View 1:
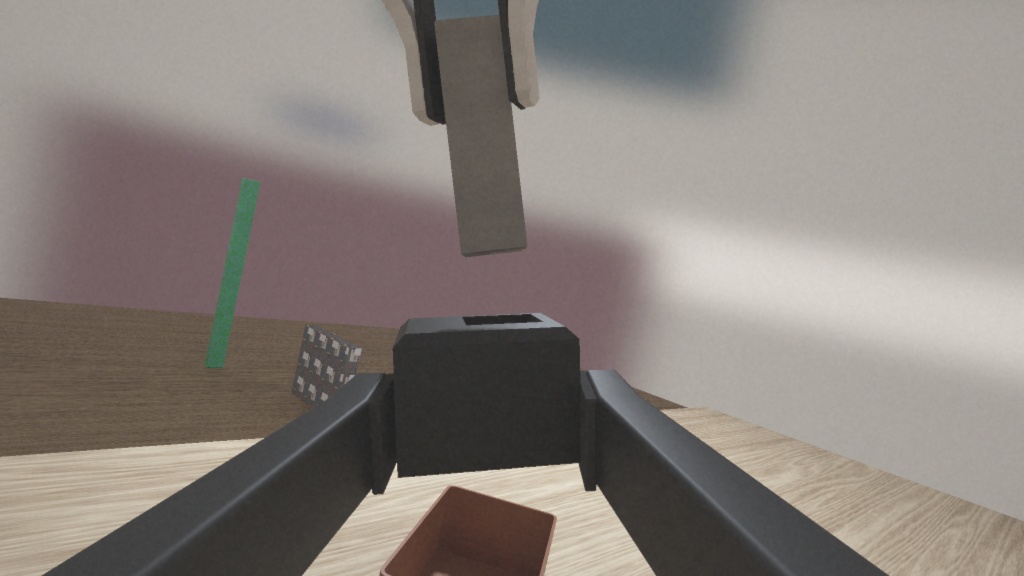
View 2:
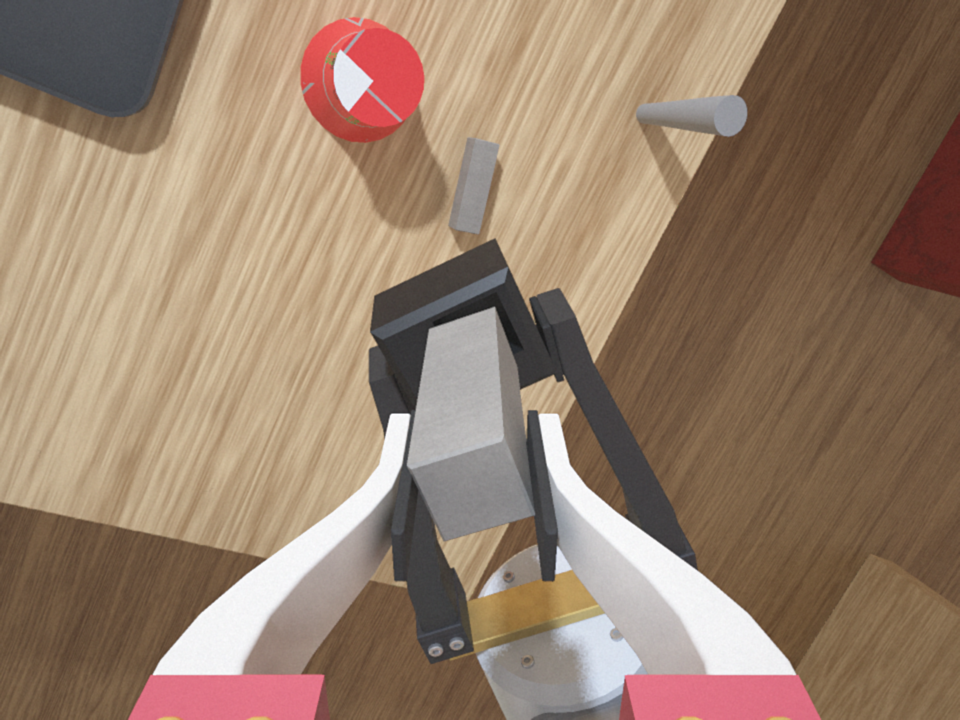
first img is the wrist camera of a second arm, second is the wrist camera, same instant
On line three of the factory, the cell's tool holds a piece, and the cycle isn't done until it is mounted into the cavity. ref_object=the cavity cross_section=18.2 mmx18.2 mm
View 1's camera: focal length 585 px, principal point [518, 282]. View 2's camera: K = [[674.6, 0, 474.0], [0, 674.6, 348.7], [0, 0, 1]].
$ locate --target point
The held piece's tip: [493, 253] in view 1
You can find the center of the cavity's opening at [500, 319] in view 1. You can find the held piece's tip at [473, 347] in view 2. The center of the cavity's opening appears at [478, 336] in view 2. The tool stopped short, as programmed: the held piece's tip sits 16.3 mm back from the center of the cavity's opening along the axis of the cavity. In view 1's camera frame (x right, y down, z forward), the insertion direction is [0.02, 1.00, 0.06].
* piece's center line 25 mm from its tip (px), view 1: [482, 155]
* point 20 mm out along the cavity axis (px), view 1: [498, 238]
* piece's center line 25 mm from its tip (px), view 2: [473, 397]
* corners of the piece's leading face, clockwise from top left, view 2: [432, 329], [493, 309], [514, 364], [455, 383]
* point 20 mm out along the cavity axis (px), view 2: [487, 370]
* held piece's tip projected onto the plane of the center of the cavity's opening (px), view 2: [468, 320]
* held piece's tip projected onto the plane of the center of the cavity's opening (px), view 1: [495, 317]

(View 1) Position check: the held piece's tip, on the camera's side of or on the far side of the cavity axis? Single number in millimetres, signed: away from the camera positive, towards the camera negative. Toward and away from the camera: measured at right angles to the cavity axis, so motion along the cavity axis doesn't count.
5

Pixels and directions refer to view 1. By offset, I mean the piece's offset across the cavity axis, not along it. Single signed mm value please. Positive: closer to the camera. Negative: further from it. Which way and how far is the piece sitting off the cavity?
-5

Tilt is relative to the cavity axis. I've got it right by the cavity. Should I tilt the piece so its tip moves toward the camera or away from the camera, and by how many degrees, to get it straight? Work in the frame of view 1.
Tip away from the camera, 2°

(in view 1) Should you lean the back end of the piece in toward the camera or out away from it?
toward

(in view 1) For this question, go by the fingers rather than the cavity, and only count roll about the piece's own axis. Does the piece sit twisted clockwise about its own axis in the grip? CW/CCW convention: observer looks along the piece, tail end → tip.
no

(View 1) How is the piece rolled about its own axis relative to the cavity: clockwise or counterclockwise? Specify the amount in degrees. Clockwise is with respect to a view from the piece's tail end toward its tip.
5° clockwise
